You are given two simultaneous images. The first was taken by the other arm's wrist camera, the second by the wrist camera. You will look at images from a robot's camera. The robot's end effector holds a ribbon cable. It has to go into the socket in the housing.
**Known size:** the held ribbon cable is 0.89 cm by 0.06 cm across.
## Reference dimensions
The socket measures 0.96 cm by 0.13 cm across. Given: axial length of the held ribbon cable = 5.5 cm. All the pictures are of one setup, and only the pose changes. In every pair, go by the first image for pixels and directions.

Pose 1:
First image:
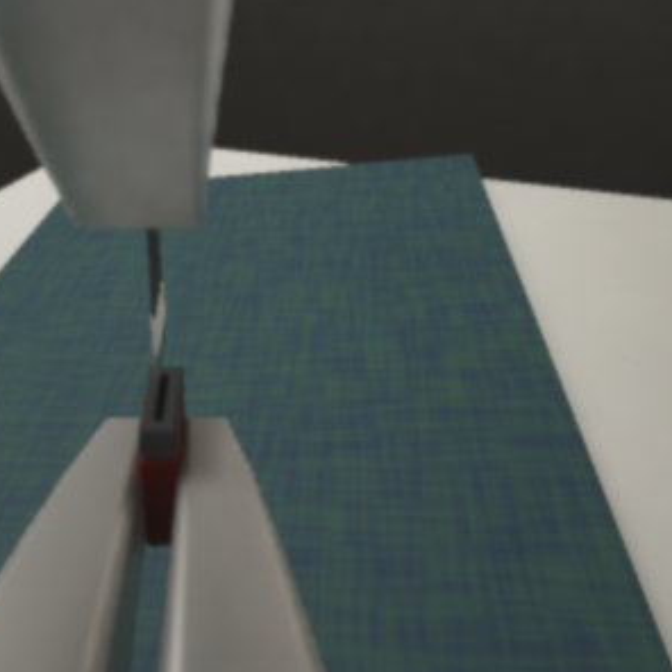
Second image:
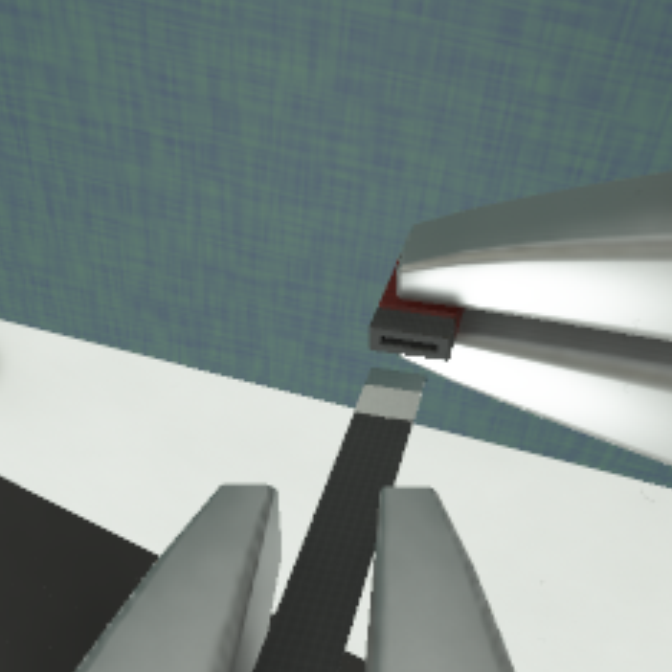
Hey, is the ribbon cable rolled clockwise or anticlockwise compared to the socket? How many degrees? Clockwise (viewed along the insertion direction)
0°
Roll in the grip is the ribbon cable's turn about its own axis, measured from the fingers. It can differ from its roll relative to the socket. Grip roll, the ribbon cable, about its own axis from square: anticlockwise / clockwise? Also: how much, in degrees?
0°
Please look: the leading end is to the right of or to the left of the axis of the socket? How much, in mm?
Right, 0.1 mm
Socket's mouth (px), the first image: [162, 395]

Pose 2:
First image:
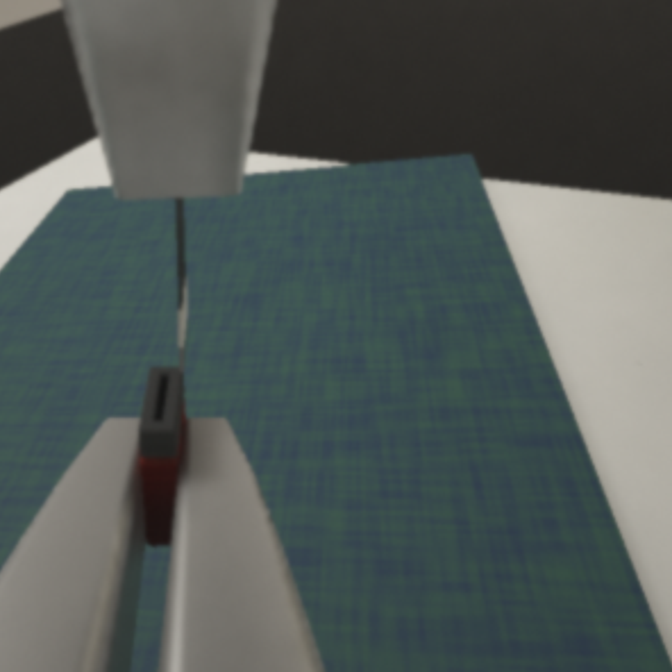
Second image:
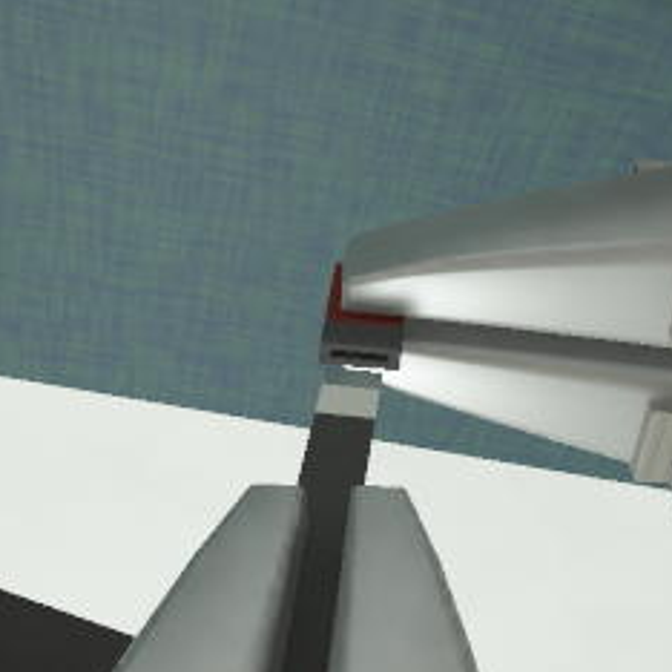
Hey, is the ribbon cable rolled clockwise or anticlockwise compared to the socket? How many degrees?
Anticlockwise, 1°
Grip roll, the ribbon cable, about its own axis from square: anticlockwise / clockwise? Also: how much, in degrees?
Clockwise, 4°
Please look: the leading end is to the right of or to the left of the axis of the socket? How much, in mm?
Right, 3.5 mm
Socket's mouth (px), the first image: [162, 395]

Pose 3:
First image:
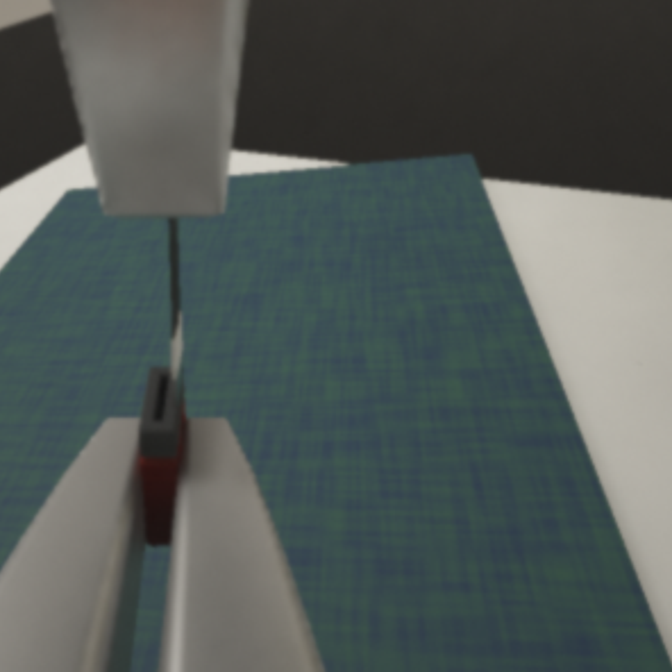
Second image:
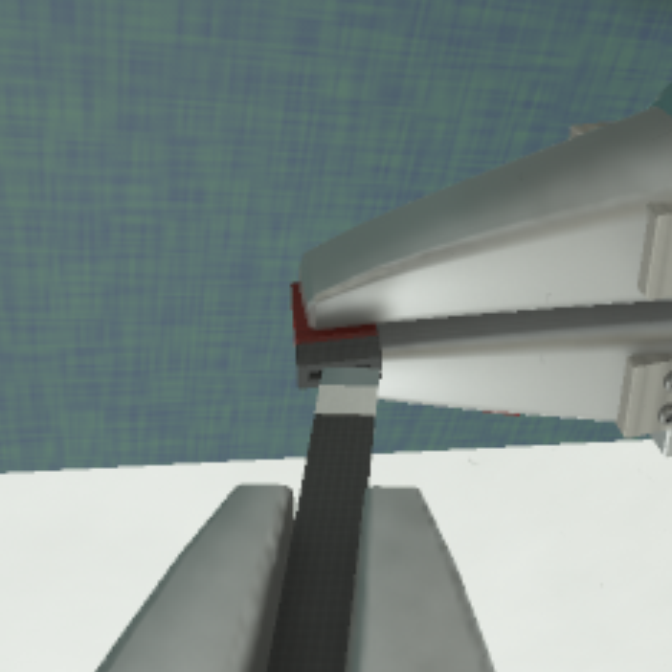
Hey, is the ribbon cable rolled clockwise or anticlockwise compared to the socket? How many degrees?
0°
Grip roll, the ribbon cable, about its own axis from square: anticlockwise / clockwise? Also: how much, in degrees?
0°
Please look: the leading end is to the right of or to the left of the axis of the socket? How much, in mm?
Right, 2.4 mm
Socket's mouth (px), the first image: [162, 395]

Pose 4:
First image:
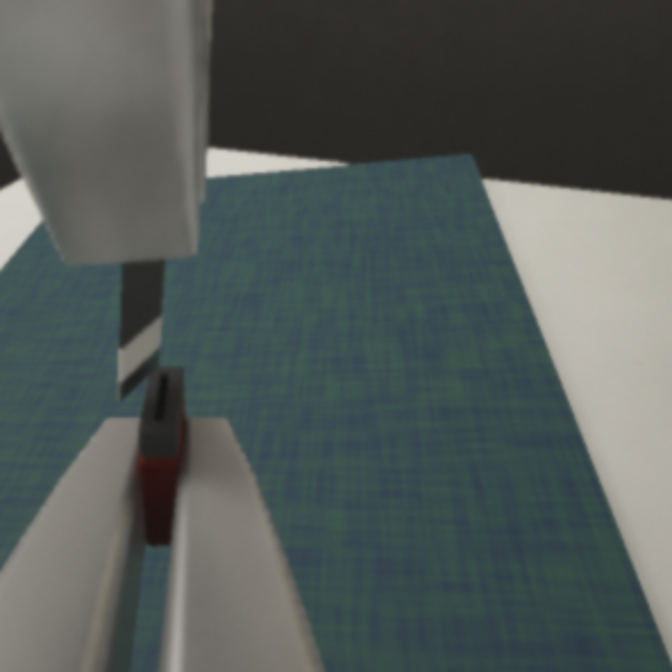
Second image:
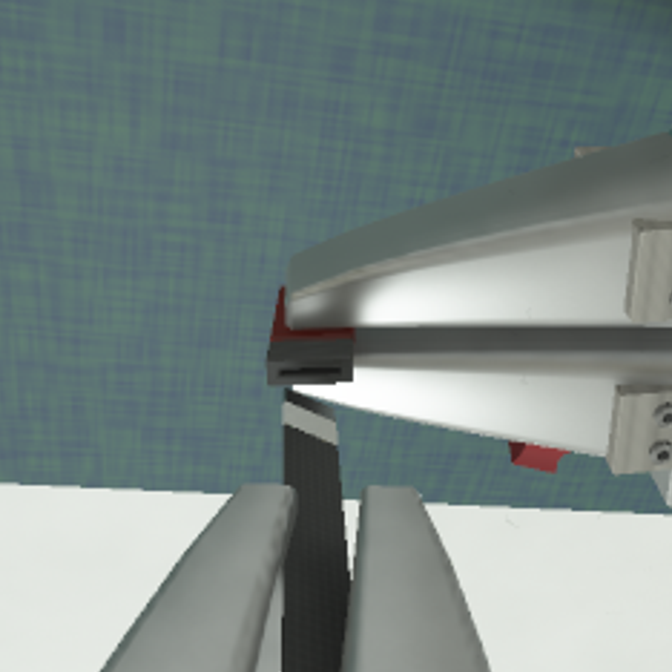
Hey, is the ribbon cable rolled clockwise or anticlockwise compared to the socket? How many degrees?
Clockwise, 31°
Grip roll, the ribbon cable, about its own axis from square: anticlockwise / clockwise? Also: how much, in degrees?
Clockwise, 30°
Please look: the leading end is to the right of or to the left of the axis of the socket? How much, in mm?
Left, 3.3 mm
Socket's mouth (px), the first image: [162, 395]
